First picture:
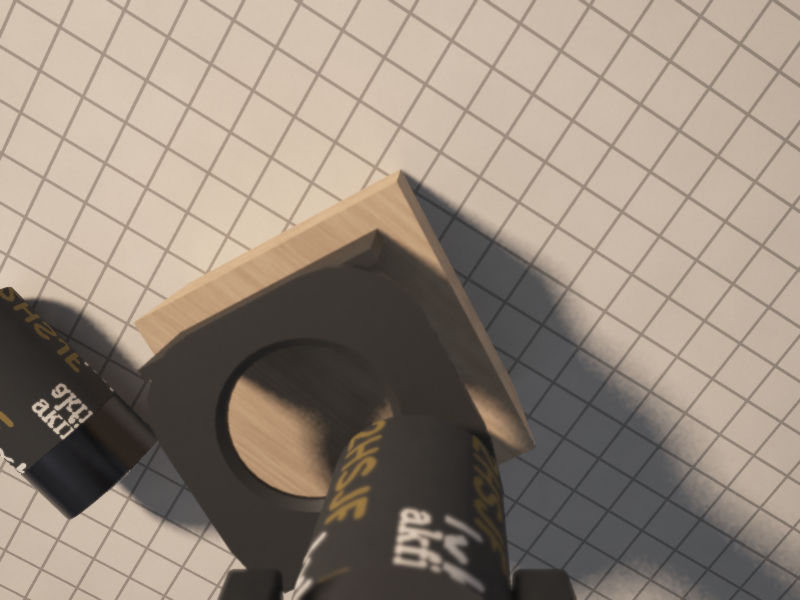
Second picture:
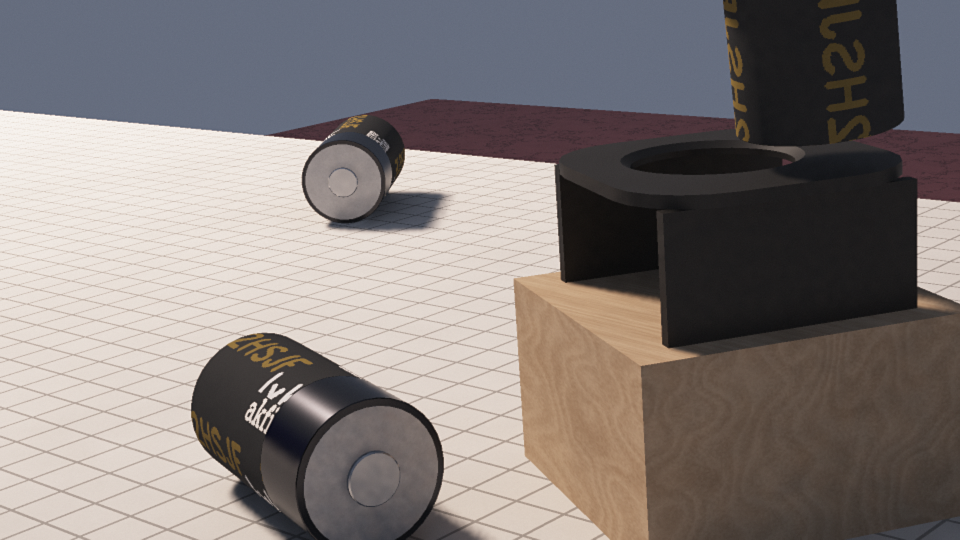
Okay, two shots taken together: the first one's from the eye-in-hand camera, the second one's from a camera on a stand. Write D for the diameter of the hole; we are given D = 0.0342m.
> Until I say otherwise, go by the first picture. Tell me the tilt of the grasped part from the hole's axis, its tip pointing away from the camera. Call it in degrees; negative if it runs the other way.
-4
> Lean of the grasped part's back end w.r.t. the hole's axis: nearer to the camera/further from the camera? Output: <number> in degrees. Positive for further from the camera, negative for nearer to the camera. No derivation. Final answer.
4
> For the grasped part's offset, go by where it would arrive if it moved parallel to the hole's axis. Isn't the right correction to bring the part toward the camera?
Yes
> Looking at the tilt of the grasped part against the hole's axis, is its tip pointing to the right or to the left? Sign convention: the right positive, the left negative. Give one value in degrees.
3
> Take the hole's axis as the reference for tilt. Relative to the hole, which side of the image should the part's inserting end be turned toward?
Left
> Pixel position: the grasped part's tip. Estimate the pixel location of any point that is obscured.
(417, 490)
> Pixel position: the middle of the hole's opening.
(308, 427)
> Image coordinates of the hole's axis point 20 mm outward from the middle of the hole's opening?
(291, 477)
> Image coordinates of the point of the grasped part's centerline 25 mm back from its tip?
(406, 577)
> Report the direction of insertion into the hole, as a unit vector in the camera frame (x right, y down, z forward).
[0.02, -0.25, 0.97]
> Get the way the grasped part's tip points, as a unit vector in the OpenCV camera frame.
[0.09, -0.30, 0.95]
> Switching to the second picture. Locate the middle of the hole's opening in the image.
(711, 156)
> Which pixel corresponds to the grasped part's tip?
(819, 126)
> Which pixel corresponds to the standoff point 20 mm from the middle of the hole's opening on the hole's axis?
(708, 60)
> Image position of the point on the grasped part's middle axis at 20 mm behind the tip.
(811, 27)
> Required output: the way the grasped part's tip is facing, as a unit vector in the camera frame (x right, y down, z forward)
[0.14, 0.95, 0.28]
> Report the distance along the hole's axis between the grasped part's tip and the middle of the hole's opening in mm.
7.1 mm
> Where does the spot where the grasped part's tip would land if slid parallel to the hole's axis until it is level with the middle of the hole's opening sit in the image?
(820, 161)
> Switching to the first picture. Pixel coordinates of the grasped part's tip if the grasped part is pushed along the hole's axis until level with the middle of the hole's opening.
(417, 472)
